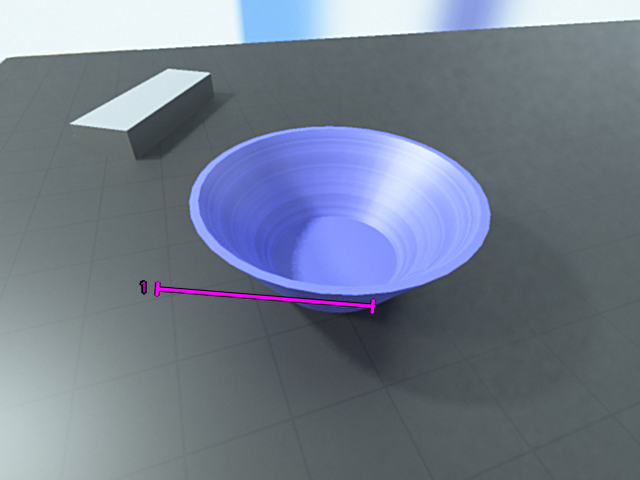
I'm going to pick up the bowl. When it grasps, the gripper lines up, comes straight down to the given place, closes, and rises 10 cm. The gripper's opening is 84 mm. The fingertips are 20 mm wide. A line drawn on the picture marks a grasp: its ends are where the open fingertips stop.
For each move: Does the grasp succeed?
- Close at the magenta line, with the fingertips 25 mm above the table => No
